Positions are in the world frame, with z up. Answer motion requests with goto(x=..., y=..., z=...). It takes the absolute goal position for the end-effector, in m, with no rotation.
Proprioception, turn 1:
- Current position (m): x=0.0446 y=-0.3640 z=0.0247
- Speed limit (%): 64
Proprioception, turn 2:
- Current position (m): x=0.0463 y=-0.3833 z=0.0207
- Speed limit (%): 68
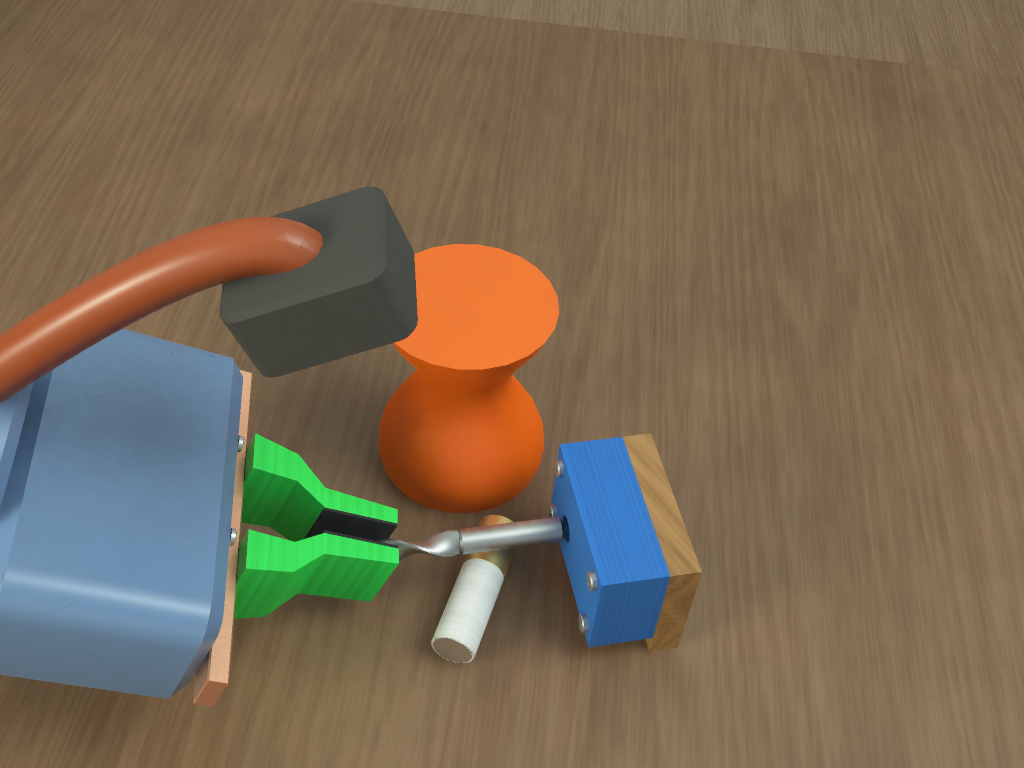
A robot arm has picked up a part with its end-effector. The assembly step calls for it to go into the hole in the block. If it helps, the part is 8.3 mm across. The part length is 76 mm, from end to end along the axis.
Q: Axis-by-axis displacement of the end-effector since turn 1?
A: x=0.0017 y=-0.0193 z=-0.0040

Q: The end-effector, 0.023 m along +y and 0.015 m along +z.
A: goto(x=0.0463, y=-0.3603, z=0.0357)
